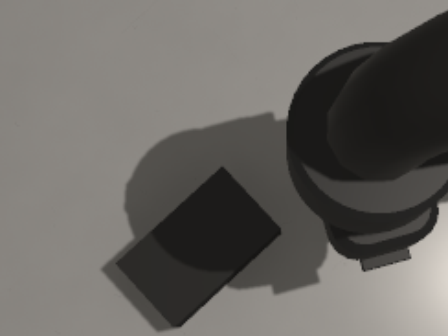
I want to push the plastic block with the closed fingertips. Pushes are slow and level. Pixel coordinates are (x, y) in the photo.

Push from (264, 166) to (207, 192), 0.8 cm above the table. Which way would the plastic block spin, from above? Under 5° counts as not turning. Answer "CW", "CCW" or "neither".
CCW
